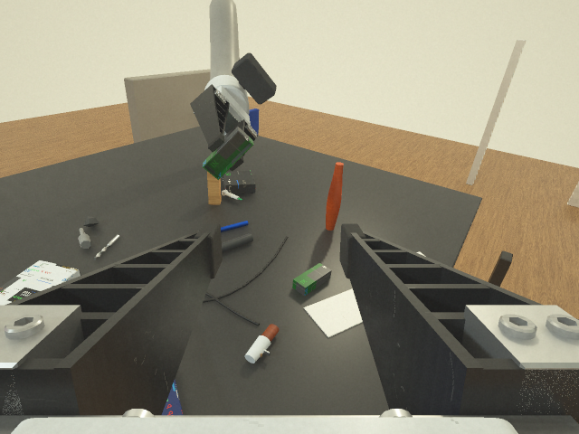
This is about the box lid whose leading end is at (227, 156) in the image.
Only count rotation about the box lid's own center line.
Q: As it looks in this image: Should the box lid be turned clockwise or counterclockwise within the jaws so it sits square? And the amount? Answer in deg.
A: Clockwise, 5°
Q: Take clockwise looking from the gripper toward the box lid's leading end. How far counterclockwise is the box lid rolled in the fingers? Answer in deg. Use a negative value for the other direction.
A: -5
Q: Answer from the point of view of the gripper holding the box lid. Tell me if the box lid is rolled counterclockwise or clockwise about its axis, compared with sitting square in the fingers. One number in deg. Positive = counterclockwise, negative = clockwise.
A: -5
